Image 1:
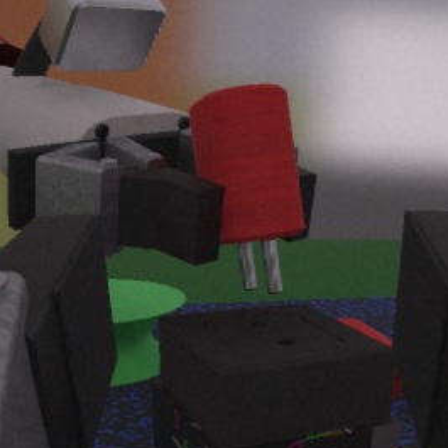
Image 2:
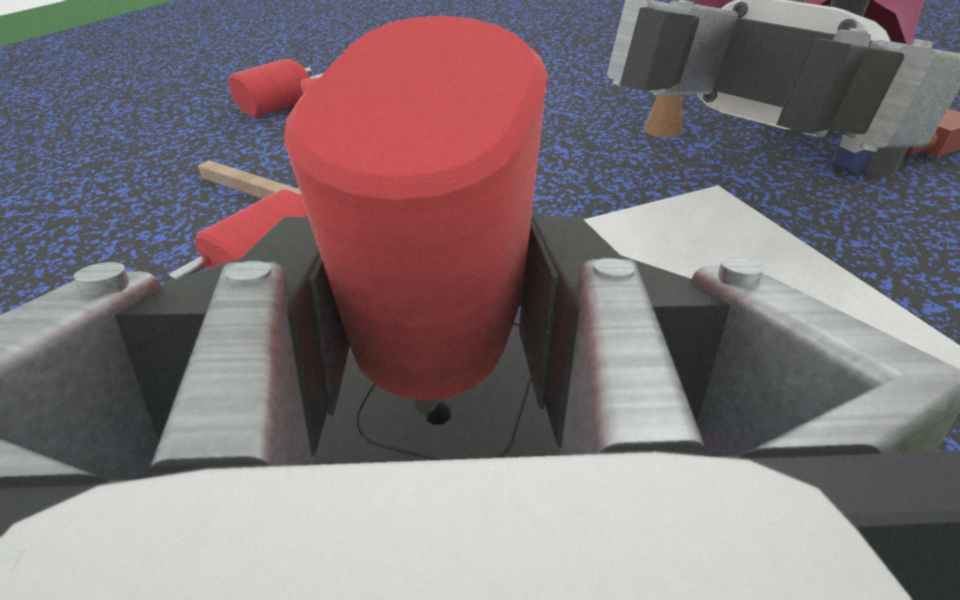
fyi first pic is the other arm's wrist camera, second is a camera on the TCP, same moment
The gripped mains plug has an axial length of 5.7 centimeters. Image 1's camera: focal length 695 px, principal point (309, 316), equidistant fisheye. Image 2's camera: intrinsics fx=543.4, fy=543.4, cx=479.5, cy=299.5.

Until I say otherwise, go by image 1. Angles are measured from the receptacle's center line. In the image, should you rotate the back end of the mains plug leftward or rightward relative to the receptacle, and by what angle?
Rightward, 9°
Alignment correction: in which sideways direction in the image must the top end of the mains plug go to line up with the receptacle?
Right
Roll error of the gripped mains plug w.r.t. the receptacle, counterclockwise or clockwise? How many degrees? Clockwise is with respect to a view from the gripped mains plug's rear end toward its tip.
Clockwise, 1°
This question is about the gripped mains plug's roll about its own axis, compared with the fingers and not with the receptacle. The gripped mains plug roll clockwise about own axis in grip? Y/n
Yes
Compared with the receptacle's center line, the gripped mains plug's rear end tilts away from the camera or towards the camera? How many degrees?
Away, 7°
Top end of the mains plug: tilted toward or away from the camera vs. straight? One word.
away
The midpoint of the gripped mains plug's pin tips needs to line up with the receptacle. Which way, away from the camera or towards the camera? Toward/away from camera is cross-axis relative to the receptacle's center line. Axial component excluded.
Towards
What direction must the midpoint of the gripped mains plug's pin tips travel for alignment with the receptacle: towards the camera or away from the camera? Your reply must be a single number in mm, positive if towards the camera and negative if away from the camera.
4.6
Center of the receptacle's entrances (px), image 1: (271, 332)
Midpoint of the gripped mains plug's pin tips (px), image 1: (262, 291)
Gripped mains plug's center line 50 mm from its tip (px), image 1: (239, 120)
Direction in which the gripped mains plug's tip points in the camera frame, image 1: [0.13, 0.98, 0.15]
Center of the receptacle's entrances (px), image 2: (453, 378)
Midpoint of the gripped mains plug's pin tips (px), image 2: (444, 361)
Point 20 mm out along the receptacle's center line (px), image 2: (446, 307)
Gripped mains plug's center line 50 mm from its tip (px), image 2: (427, 138)
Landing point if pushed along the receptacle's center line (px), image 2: (448, 398)
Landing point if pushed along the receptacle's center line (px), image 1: (261, 328)
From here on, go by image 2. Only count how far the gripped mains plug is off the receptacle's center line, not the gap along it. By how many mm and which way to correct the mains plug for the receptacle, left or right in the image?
1.5 mm right
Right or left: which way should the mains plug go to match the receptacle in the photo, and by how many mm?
Right, 1.5 mm
